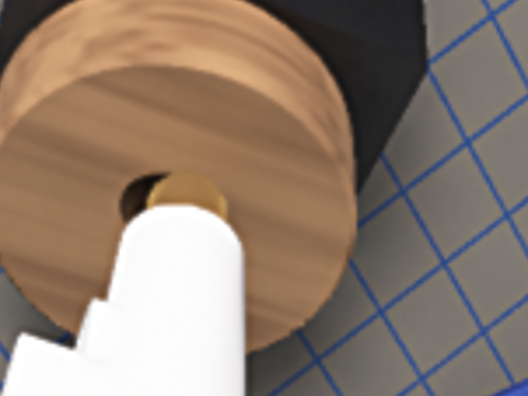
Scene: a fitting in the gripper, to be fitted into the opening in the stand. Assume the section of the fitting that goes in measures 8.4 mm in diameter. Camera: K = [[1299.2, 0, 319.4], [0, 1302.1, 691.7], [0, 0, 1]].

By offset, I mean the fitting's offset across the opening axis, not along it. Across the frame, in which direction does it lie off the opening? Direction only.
right
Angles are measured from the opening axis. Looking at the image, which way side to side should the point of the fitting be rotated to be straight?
Left
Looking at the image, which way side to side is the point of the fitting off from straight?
Right
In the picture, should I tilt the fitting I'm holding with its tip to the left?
Yes
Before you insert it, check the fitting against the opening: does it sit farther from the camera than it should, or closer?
Closer
